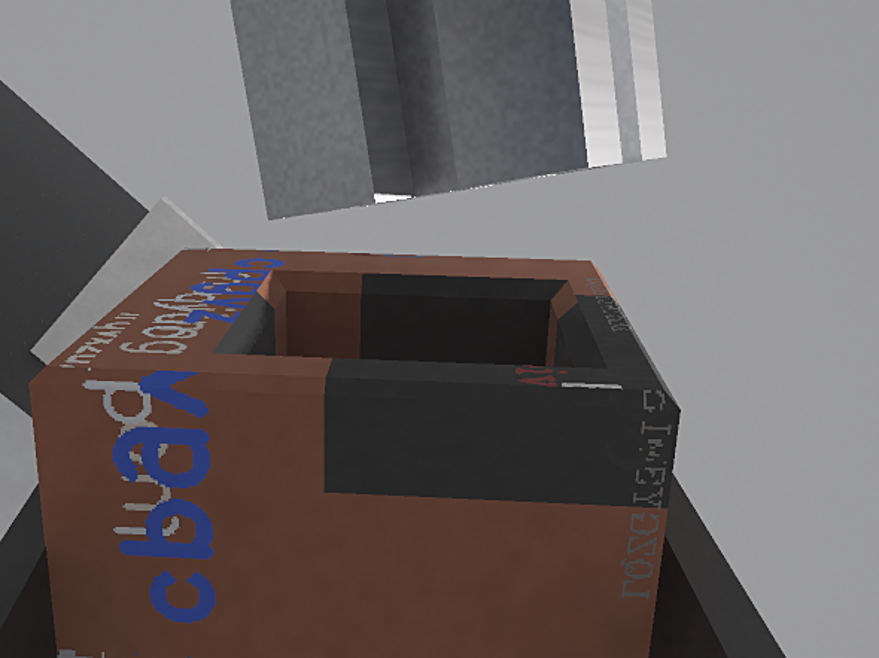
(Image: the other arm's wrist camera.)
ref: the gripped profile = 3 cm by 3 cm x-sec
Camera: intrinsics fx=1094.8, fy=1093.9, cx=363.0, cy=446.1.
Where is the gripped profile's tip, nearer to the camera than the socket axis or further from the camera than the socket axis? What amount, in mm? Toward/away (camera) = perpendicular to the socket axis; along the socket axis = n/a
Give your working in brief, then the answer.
Tip at (478, 187), socket at (413, 311)
Gap along the axis ≈ 12.7 mm
Pushed straight in, it lands at (471, 315)
Its miss has a component of 1.2 px nearer to the camera
Scale that way ≈ 2.46 px/mm
Offset = 1.2 / 2.46 = 0.5 mm
Answer: nearer, 0.5 mm
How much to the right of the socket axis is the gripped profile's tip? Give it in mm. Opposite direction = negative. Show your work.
Tip at (478, 187), socket at (413, 311)
Gap along the axis ≈ 12.7 mm
Pushed straight in, it lands at (471, 315)
Its miss has a component of 57.7 px to the right
Scale that way ≈ 9.86 px/mm
Offset = 57.7 / 9.86 = 5.9 mm
Answer: 5.9
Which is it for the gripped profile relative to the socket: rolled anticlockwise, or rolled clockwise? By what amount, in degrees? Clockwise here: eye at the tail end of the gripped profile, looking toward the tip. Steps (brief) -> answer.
Across its tip, its midline runs from (343, 209) to (632, 161)
Matched to the socket, that would run from (326, 211) to (635, 161)
So it's rolled about 22° clockwise
Answer: clockwise, 22 degrees
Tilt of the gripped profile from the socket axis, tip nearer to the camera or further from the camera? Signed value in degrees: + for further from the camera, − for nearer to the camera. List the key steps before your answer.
If it were straight, the gripped profile would be seen about 82° from end-on
It's seen about 90° from end-on
Its tail end leans 90 - 82 = 8° further from the camera, so its tip points nearer to the camera
Answer: -8
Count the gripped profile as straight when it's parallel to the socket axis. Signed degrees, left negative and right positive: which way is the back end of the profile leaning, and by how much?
-11°
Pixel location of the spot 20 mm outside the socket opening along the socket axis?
(420, 107)
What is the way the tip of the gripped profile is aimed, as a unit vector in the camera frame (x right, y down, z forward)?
[0.16, 0.97, 0.21]
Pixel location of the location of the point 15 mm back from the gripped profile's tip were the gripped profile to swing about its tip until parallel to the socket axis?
(487, 21)
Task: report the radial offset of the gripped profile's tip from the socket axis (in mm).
5.9 mm
